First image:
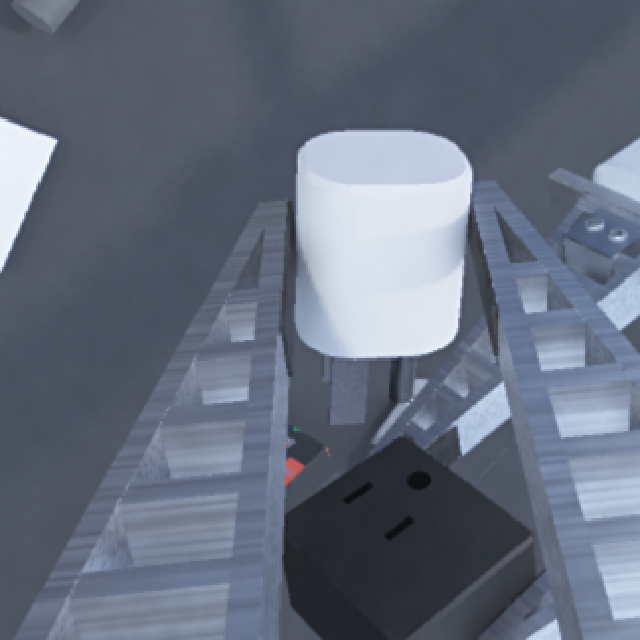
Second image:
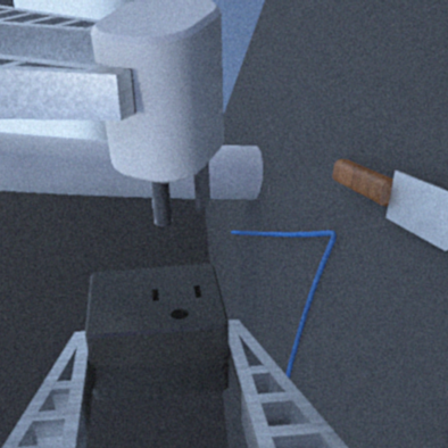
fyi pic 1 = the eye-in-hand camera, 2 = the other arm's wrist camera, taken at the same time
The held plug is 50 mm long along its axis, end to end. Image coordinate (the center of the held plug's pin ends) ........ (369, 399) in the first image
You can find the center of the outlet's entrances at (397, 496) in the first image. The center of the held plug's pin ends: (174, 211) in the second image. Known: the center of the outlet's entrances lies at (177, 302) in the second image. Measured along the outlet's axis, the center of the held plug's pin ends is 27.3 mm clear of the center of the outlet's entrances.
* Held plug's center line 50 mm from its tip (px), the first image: (384, 158)
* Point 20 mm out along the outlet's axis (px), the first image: (389, 420)
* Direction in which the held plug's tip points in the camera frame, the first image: [-0.06, 0.92, 0.39]
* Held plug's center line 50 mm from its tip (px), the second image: (156, 16)
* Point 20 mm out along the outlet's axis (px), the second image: (174, 241)
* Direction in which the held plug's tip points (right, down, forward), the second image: [0.08, 0.75, 0.65]
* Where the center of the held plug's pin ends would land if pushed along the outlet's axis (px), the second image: (178, 295)
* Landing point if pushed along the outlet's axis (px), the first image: (382, 505)
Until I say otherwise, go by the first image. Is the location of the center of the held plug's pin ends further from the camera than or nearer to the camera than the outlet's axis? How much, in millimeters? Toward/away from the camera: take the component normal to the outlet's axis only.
Nearer, 1.8 mm
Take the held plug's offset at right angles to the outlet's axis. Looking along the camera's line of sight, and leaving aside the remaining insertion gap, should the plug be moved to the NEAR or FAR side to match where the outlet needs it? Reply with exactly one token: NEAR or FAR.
FAR
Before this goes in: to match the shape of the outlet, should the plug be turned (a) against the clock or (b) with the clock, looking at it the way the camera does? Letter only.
a
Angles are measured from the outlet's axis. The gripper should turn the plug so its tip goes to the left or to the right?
So the tip goes to the right.
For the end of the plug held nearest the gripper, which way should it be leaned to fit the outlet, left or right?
left
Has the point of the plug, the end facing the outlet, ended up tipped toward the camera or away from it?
Toward the camera
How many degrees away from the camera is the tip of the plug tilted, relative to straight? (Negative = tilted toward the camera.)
-3°
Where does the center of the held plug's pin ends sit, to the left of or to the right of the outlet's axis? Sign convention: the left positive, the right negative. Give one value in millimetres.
+3.2
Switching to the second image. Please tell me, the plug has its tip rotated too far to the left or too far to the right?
Too far to the right.
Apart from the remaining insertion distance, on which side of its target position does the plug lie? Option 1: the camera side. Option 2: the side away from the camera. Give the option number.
2
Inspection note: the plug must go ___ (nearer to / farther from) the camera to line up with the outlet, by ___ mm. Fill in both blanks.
Nearer to, 3.7 mm
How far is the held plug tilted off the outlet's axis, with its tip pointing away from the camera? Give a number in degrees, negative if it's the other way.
+9
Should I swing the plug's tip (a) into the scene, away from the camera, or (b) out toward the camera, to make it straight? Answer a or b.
b
